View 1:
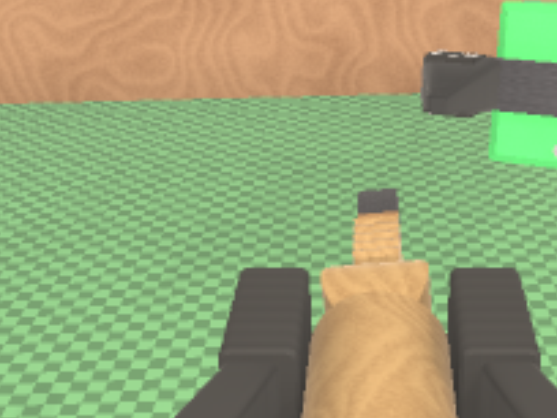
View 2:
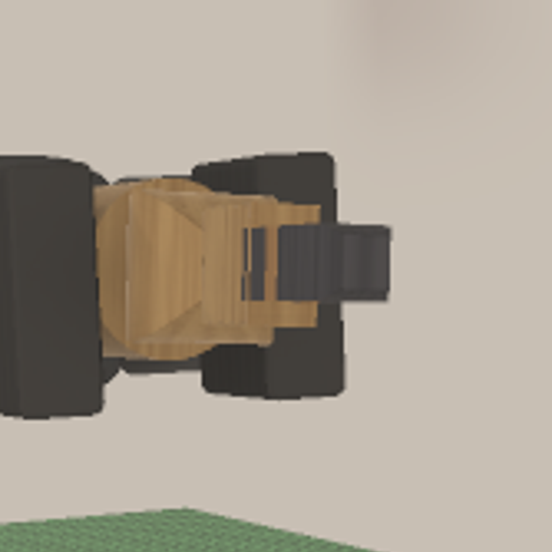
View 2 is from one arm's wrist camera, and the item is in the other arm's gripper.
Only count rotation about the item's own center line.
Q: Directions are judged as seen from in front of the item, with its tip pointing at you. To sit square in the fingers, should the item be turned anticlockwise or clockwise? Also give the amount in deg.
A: Anticlockwise, 5°
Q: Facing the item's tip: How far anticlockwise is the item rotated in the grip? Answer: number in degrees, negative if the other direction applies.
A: -5
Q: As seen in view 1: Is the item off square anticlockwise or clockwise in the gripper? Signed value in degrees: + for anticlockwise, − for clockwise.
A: 5
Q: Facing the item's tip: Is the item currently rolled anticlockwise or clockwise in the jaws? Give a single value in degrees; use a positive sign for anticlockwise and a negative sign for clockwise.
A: -5
